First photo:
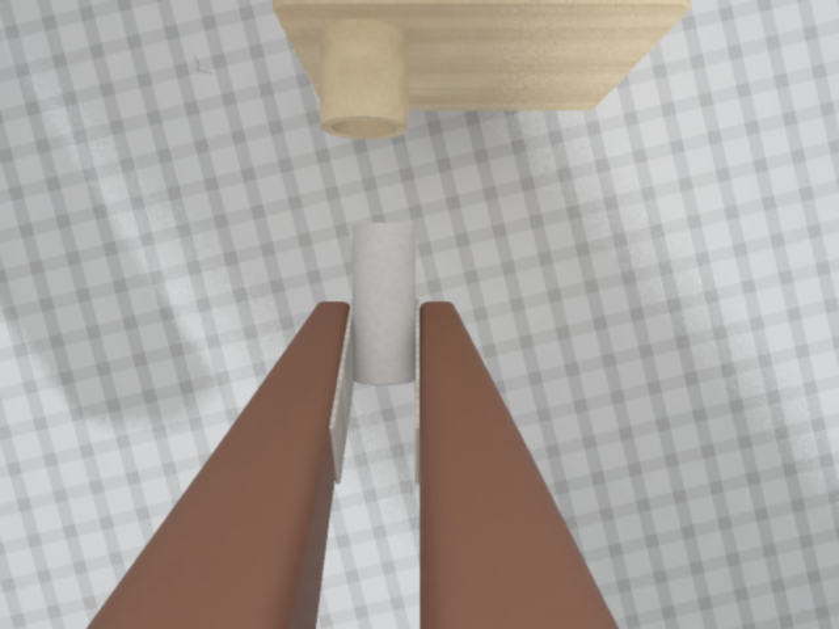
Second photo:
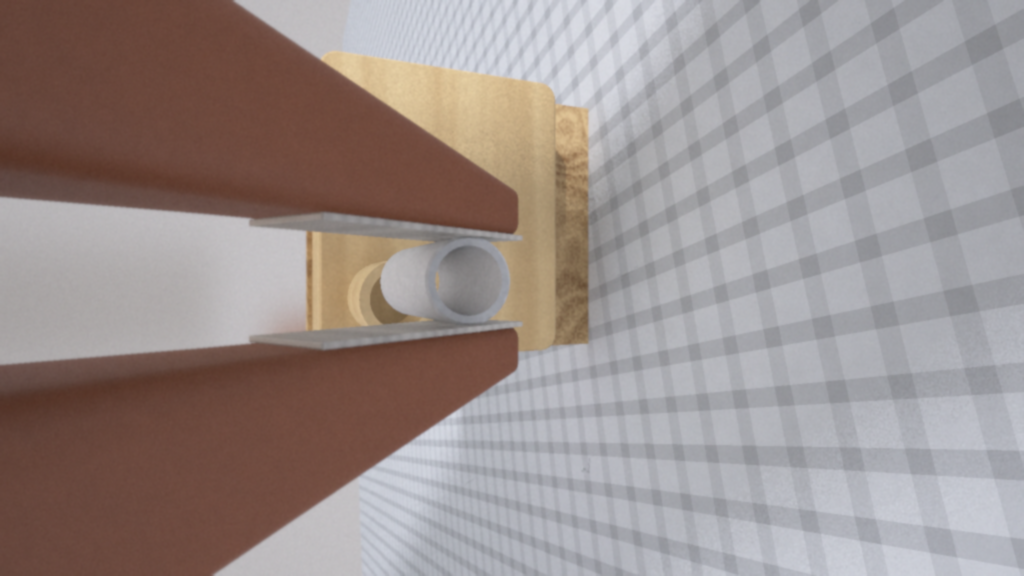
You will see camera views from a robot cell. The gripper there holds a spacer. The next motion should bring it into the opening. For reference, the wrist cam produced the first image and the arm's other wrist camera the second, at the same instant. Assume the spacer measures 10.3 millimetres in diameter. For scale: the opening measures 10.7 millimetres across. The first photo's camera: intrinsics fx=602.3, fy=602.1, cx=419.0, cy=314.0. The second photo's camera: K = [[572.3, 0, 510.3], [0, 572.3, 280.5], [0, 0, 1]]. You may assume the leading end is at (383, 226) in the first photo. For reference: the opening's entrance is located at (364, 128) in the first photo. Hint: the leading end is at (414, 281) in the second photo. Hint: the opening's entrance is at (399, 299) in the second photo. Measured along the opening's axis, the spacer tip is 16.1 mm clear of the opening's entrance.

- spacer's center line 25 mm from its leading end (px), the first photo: (384, 379)
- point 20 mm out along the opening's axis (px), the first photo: (364, 251)
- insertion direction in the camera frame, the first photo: [0.00, -1.00, -0.04]
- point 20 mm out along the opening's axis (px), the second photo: (430, 303)
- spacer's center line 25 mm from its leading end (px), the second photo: (468, 280)
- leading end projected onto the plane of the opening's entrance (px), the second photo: (392, 281)
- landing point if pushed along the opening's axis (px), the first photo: (383, 126)
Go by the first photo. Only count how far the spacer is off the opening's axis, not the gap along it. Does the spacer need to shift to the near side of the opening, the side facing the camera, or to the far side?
far
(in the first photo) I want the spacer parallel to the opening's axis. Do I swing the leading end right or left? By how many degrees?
0 deg
